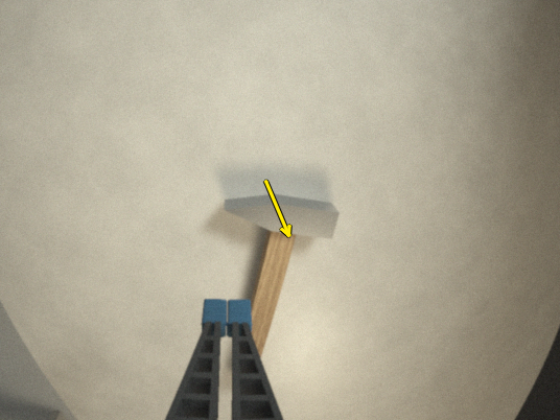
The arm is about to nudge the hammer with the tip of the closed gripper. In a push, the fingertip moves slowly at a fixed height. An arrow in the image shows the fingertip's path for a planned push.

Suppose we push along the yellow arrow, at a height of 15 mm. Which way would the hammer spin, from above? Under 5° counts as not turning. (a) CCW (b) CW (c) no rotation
c
